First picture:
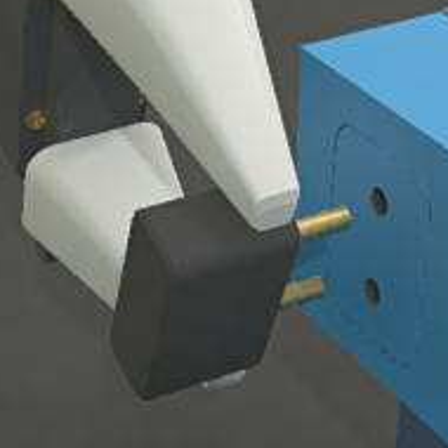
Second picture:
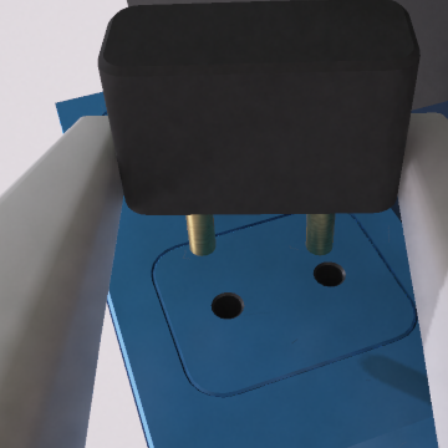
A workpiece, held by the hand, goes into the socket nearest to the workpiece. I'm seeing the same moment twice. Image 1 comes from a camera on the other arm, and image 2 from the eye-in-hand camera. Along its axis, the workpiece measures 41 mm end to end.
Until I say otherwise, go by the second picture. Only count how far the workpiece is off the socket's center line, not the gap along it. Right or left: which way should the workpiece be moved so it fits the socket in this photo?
right
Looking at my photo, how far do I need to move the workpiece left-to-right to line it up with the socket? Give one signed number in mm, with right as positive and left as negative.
+3.2 mm
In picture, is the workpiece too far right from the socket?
No
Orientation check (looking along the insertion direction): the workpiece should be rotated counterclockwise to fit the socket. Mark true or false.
True
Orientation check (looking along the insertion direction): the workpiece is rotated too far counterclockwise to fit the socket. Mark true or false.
False
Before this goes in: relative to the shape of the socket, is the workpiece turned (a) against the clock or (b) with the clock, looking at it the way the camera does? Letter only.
b
